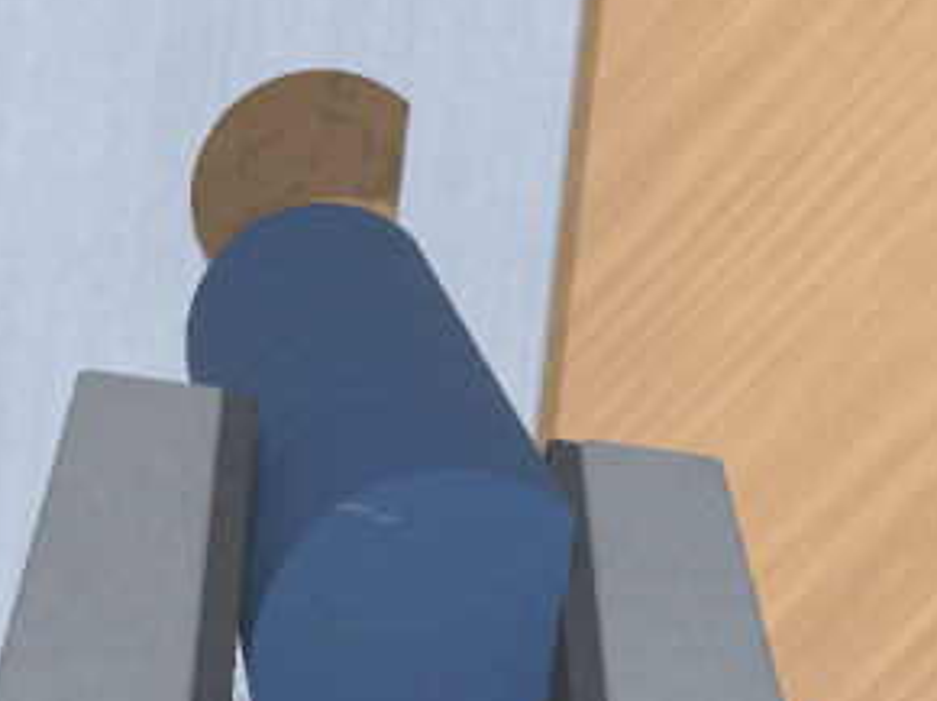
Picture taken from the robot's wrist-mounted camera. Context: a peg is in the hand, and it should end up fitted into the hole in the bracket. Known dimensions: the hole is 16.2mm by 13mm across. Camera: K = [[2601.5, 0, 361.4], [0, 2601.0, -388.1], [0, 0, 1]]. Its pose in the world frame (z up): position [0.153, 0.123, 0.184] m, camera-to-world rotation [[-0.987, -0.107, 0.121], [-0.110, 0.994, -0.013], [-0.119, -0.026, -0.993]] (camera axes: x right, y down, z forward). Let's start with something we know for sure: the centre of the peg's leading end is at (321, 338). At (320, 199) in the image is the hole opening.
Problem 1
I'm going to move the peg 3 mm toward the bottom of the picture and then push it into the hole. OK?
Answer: Not yet. That move goes the wrong way. Tilt the peg's rear end 5 deg to the left, pivoting on its tip. Twist it 2 deg anticlockwise, as seen from its rear end. Shift the peg 3 mm toward the top of the picture. Then guide it straight in.
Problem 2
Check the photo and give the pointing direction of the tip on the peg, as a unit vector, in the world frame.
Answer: [0.24, 0.00, -0.97]
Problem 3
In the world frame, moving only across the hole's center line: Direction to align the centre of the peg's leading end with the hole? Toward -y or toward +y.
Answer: -y
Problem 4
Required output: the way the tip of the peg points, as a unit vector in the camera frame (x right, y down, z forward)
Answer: [-0.12, 0.00, 0.99]
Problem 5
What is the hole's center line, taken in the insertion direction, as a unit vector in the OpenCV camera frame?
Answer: [-0.04, 0.01, 1.00]
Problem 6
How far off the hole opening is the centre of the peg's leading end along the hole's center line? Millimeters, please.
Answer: Unclear from nearly end-on: probably 13 to 30 mm. A side view would help.
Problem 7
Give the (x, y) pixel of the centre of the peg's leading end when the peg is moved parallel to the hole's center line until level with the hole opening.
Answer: (313, 253)
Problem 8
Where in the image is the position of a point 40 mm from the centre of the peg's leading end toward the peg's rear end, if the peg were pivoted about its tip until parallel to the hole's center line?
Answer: (348, 616)
